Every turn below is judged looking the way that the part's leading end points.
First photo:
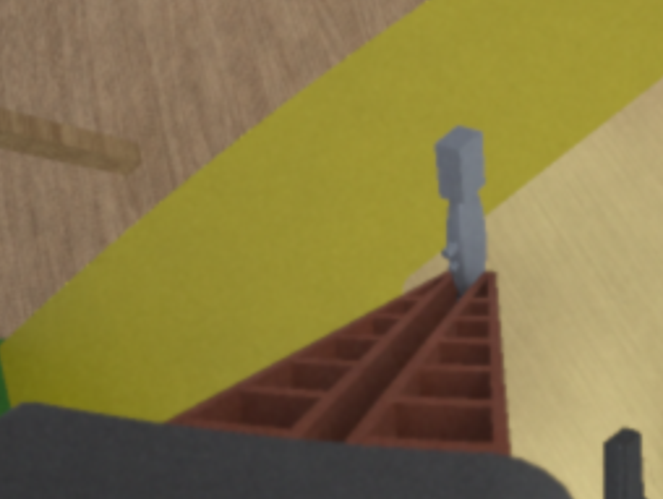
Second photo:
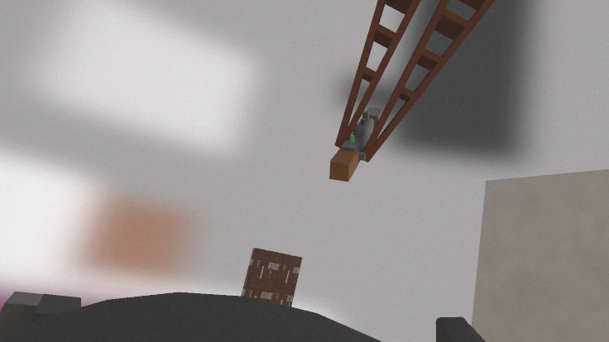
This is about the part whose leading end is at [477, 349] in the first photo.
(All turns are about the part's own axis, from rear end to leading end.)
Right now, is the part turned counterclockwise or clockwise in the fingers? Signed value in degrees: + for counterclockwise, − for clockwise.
-22

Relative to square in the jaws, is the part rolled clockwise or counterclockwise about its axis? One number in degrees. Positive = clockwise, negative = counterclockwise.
+22
